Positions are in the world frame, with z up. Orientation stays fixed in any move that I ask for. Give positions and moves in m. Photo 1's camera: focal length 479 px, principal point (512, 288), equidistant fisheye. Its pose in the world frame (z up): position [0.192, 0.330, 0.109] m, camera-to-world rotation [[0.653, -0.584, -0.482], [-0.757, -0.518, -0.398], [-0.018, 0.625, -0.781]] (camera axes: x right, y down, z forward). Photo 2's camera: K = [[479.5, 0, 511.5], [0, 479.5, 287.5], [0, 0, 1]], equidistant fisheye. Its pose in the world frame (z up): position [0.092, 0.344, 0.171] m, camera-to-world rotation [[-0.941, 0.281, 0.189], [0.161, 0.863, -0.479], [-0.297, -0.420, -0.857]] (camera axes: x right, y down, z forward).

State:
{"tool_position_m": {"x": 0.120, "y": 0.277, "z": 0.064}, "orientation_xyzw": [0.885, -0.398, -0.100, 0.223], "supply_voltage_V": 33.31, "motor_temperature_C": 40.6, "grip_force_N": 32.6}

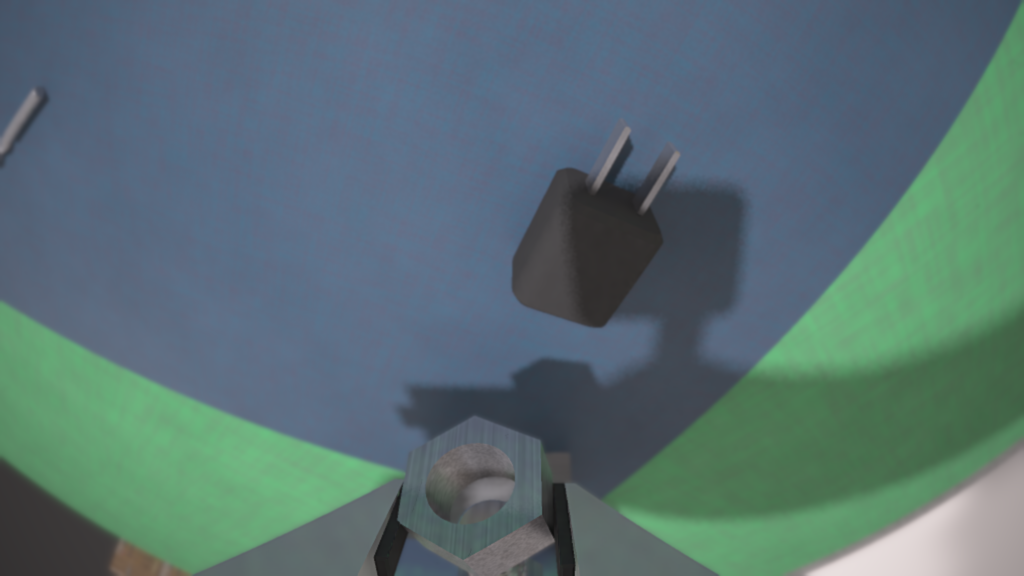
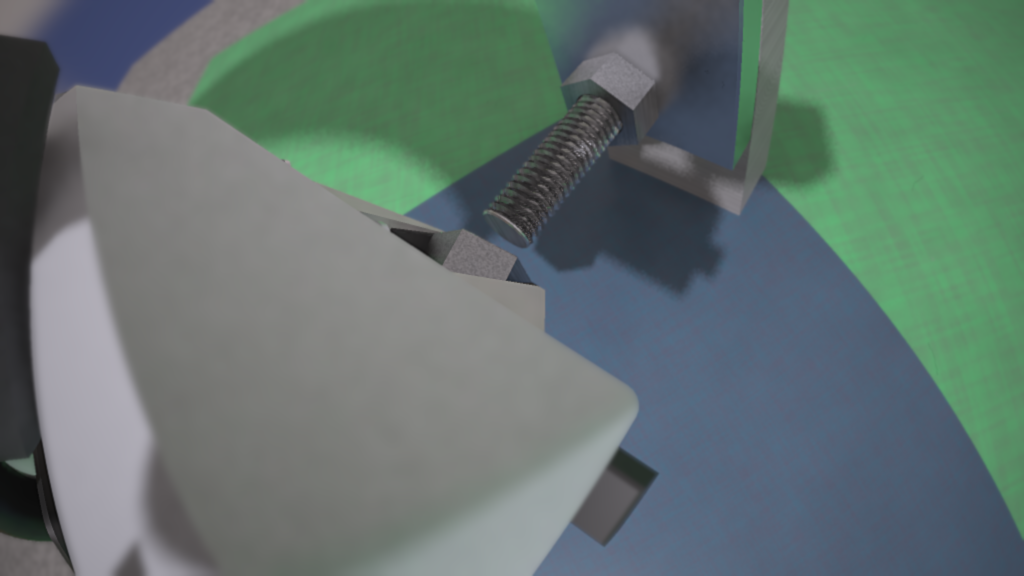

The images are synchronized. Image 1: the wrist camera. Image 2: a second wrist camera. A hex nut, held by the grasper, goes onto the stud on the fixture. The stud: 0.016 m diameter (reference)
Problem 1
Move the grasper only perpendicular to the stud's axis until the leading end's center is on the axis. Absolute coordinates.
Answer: {"x": 0.120, "y": 0.277, "z": 0.064}
